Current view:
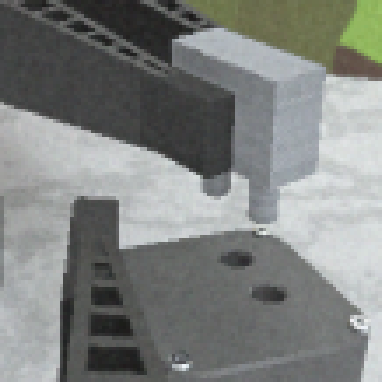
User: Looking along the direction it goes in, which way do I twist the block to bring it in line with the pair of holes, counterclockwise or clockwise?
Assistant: Twist it 14° clockwise.
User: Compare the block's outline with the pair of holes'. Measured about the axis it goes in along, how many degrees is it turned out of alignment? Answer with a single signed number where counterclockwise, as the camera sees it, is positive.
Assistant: +14 degrees
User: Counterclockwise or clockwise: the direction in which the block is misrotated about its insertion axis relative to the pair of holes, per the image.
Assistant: counterclockwise
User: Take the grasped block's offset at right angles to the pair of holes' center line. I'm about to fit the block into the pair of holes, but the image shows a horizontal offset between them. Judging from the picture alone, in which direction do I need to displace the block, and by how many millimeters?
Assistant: Right, 5.2 mm.
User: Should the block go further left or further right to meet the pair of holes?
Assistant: right
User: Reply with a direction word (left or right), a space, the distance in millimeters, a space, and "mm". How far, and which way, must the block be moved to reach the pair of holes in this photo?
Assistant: right 5.2 mm
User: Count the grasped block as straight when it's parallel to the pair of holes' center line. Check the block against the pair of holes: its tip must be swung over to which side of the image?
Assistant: Left
